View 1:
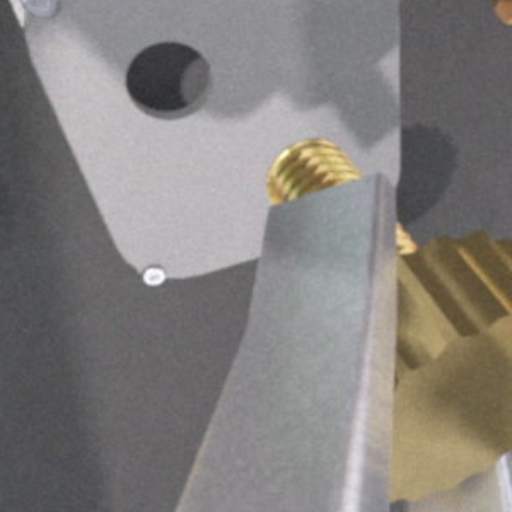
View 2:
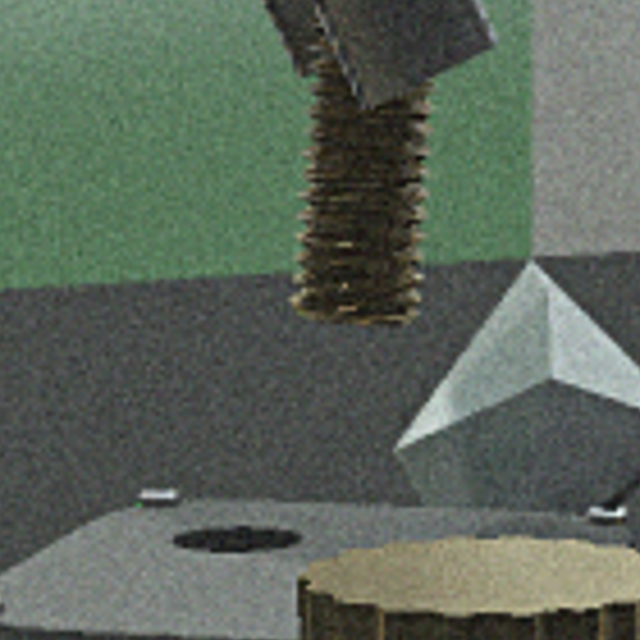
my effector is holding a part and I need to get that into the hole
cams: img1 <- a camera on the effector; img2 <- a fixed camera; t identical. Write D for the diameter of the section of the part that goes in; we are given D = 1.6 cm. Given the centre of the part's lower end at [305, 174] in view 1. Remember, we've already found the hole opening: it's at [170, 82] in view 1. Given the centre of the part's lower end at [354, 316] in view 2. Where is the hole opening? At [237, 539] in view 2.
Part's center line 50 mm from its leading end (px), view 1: [446, 376]
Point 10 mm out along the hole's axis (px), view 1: [180, 109]
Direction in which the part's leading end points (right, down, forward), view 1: [-0.45, -0.67, 0.59]
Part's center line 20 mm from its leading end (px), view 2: [367, 151]
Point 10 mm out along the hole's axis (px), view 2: [235, 460]
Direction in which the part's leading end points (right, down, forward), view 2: [-0.08, 0.98, 0.21]
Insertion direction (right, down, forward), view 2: [0.01, 0.98, 0.19]
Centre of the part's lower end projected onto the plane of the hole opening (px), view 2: [357, 555]
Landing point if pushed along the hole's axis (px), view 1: [261, 91]
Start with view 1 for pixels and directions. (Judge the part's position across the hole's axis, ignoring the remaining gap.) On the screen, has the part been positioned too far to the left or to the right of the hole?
It has been positioned too far to the right.
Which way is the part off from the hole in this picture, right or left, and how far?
Right, 15.9 mm
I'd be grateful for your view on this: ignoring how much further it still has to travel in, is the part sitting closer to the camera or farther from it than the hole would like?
farther
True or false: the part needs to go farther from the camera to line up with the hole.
False
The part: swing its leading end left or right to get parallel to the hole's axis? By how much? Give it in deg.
Right, 5°
